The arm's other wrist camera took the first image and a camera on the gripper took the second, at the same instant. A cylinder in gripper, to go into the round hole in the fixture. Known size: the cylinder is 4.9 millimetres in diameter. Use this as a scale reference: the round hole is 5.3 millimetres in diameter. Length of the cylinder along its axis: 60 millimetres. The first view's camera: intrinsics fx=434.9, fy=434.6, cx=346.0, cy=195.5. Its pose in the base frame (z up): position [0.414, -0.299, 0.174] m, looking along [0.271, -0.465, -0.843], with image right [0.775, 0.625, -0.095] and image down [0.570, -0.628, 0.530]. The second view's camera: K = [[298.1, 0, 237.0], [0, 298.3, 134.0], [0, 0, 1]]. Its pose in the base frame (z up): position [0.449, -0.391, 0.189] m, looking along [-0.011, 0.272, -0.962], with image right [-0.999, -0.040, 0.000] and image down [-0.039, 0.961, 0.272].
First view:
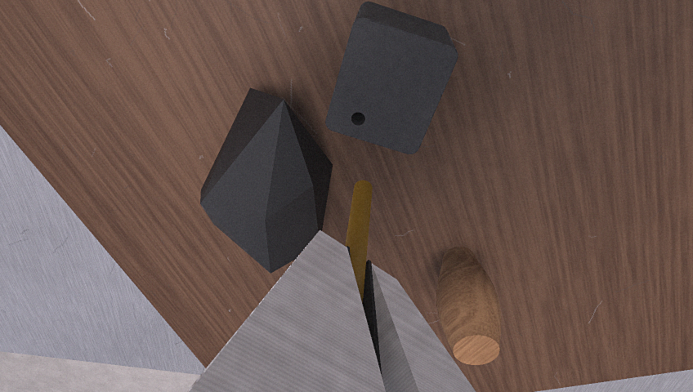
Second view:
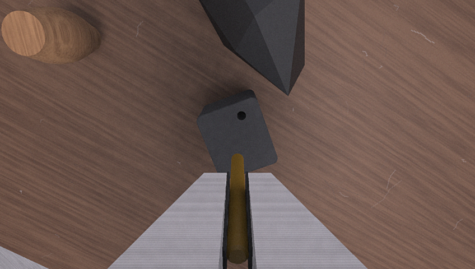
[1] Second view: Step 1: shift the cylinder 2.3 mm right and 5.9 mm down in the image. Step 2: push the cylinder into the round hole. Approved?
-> Not yet. That move goes the wrong way. Move the cylinder 2.3 mm right and 5.9 mm up in the image. Then slide it straight in.

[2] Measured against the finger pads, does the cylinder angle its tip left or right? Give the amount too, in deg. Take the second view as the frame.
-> 0 degrees

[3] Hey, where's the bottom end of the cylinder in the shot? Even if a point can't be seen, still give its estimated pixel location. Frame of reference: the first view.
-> (363, 186)

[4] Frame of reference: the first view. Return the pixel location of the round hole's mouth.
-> (358, 118)

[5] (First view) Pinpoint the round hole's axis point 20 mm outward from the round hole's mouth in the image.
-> (353, 141)

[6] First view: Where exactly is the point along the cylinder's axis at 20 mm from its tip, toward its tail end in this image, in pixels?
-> (357, 231)

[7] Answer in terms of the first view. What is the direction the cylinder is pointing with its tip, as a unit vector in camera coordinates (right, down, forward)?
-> [0.09, -0.53, 0.84]

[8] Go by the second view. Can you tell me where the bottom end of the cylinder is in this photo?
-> (237, 158)

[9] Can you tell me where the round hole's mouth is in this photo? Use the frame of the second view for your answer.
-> (241, 115)

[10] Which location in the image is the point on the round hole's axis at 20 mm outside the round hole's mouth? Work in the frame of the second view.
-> (241, 123)

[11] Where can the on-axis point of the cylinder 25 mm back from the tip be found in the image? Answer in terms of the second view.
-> (237, 185)

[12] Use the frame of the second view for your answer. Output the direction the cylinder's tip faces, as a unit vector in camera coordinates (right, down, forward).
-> [0.00, -0.27, 0.96]

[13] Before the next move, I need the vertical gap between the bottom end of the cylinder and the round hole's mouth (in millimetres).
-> 55.3 mm

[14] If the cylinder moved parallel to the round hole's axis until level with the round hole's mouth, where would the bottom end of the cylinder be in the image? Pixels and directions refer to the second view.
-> (237, 125)

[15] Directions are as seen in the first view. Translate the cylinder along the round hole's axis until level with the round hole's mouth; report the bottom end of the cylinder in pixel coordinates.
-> (372, 111)

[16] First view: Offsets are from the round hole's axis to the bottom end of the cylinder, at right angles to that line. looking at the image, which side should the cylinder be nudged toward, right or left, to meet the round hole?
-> left
